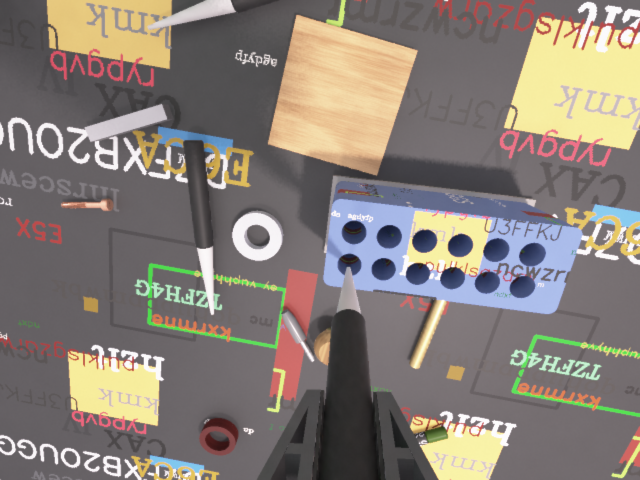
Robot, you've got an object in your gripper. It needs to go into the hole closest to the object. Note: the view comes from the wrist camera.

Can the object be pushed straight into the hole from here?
Yes. It's lined up and straight, so guide it straight in.
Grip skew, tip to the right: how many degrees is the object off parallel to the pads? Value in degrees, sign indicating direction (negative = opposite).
0
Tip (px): (348, 268)
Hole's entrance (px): (349, 265)
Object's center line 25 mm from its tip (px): (348, 293)
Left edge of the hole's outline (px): (337, 264)
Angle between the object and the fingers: 0°
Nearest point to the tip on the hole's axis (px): (349, 270)
